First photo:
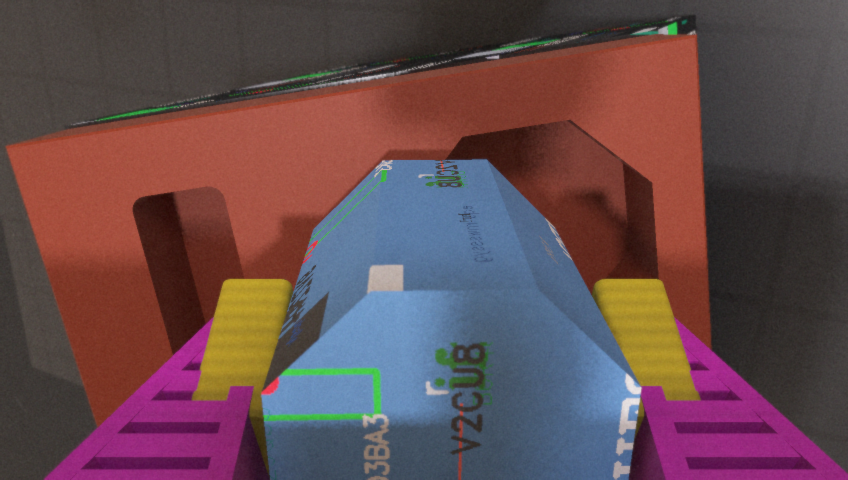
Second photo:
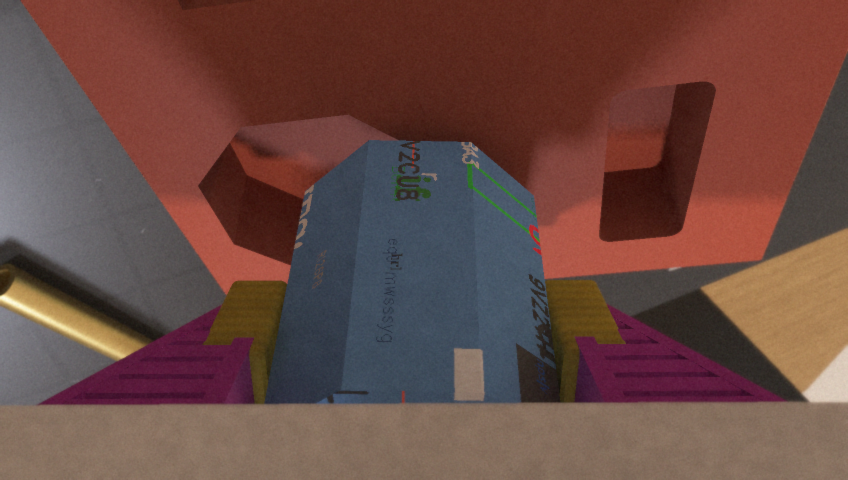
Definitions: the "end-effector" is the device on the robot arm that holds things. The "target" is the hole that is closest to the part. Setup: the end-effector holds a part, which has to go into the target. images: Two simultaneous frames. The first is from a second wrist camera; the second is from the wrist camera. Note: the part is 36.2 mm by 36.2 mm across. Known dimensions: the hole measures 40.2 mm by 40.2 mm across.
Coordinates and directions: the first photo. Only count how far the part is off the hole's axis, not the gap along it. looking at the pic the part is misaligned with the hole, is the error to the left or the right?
to the left

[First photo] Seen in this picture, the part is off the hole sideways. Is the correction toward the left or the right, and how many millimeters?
Toward the right, 15.6 mm

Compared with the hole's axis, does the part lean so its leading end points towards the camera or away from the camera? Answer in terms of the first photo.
Towards

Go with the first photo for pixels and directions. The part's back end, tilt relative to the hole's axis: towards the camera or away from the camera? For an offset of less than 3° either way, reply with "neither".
Away

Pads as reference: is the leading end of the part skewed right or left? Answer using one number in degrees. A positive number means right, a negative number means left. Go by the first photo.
-2
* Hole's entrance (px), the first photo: [530, 251]
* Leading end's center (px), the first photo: [434, 273]
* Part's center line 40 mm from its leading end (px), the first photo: [450, 442]
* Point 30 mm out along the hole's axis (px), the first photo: [567, 325]
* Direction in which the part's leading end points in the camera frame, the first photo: [-0.03, -0.38, 0.92]
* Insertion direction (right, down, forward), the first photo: [0.00, -0.28, 0.96]
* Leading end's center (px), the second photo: [419, 226]
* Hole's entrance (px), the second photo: [328, 205]
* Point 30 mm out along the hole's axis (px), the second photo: [313, 362]
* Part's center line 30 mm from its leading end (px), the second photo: [414, 384]
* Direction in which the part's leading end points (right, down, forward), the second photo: [0.02, -0.73, 0.68]
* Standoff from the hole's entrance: 5.9 mm
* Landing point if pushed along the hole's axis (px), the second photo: [419, 198]
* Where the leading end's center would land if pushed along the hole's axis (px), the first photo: [433, 261]

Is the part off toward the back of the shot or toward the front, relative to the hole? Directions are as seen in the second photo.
Toward the front
